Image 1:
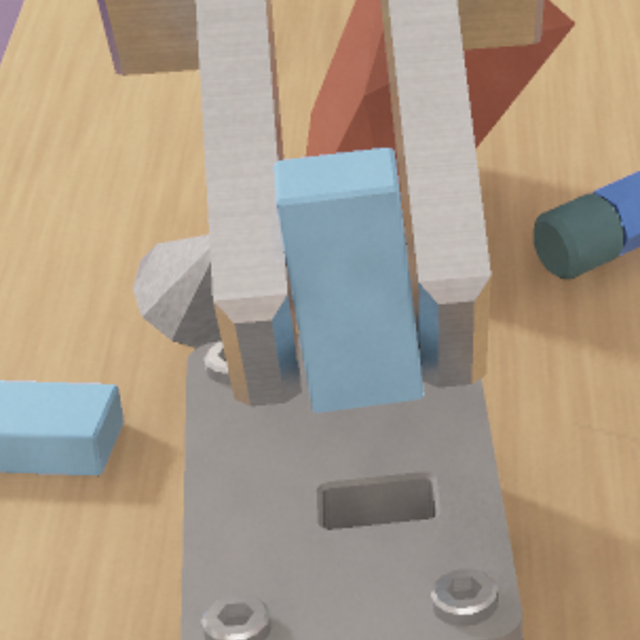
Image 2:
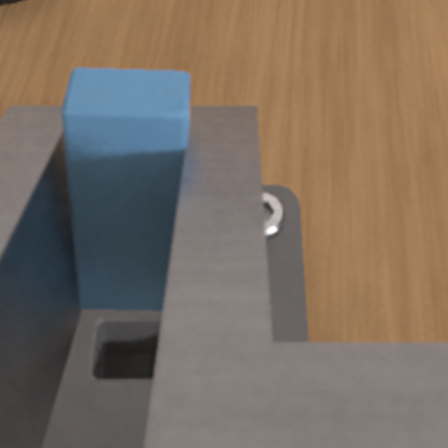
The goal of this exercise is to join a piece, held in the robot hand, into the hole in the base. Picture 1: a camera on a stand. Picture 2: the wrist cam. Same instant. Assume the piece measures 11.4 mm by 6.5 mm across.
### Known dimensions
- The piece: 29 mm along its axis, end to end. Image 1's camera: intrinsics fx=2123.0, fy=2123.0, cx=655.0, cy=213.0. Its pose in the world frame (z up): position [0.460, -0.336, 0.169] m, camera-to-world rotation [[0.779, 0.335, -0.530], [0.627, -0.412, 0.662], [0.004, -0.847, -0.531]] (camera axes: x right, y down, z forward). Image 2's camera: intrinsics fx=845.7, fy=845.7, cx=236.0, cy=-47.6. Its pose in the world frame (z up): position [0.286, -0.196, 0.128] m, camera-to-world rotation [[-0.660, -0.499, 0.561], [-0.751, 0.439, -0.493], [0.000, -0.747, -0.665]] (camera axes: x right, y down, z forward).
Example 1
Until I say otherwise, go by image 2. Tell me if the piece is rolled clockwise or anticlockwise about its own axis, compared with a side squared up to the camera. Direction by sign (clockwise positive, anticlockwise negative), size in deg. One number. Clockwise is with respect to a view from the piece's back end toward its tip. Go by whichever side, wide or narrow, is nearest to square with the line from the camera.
7
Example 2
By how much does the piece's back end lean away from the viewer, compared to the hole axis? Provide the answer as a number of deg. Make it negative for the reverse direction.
9
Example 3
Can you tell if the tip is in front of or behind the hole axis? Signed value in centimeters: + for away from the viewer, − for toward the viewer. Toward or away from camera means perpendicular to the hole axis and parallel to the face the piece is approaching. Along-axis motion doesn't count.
0.0
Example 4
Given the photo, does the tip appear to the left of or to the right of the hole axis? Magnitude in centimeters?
0.0 cm
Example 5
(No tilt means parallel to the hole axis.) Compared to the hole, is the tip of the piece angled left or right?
Left.
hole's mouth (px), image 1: (378, 500)
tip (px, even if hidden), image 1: (366, 386)
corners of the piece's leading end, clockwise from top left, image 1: (313, 373), (415, 360), (420, 399), (316, 412)
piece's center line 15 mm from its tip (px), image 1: (351, 280)
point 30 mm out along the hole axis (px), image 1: (358, 264)
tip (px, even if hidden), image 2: (134, 286)
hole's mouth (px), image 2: (142, 347)
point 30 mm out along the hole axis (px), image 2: (120, 215)
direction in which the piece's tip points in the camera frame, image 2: [-0.04, 0.85, 0.53]
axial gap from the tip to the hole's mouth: 1.5 cm
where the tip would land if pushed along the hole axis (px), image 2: (144, 346)
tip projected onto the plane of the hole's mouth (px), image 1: (376, 501)
